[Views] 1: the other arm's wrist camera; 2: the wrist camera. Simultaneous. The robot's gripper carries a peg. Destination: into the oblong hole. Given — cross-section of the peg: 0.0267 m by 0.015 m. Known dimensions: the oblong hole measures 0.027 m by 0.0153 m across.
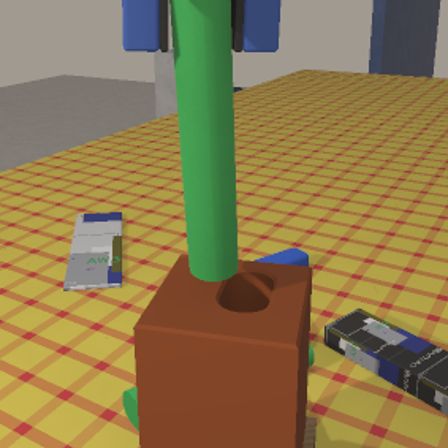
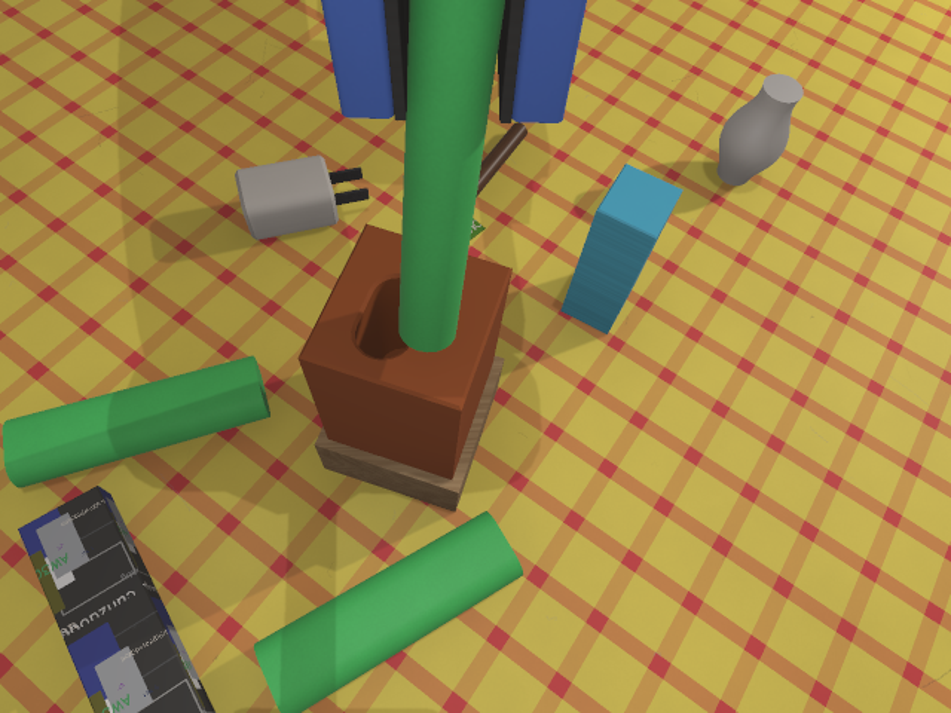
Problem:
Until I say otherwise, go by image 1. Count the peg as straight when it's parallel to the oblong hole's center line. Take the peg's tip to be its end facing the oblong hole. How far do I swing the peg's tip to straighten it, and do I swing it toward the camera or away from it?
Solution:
9°, toward the camera

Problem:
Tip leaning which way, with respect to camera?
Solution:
Away from the camera.

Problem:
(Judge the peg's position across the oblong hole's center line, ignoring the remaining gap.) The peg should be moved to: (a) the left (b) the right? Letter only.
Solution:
b

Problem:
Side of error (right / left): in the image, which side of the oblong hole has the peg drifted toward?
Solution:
Left

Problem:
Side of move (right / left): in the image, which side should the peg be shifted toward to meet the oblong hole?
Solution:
Right

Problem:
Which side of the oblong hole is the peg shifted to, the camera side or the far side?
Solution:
The far side, 3.2 mm.

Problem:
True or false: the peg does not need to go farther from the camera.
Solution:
True

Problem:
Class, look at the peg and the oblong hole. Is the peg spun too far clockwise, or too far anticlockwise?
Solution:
anticlockwise

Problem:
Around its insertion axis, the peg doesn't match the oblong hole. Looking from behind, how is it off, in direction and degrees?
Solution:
Counter-clockwise by 18°

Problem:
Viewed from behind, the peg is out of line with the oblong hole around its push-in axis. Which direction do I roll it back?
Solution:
Clockwise

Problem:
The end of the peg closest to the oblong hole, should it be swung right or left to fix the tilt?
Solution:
It should be swung left.

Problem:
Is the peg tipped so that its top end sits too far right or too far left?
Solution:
left
